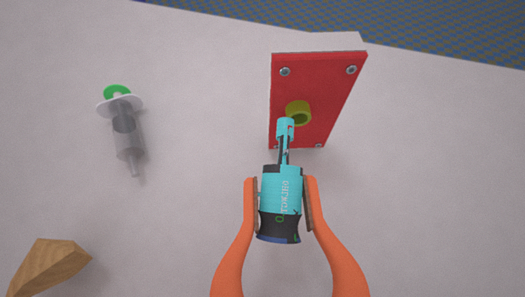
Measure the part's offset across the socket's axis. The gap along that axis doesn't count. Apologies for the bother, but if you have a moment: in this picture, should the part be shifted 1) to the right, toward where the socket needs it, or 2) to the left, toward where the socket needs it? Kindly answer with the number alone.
1

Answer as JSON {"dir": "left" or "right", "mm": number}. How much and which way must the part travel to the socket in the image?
{"dir": "right", "mm": 6.4}

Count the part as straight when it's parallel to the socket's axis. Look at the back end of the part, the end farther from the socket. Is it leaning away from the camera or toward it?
Away

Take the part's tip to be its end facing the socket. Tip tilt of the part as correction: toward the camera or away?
As correction, the tip should be tilted 16° away from the camera.

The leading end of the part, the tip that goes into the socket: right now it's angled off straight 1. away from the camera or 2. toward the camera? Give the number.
2

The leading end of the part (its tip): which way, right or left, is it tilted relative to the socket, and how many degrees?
Right, 10°

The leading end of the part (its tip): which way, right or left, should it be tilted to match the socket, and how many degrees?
Left, 10°

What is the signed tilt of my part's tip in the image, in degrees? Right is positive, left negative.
10°

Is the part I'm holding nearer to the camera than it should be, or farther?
It's nearer than it should be.

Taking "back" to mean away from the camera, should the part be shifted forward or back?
back
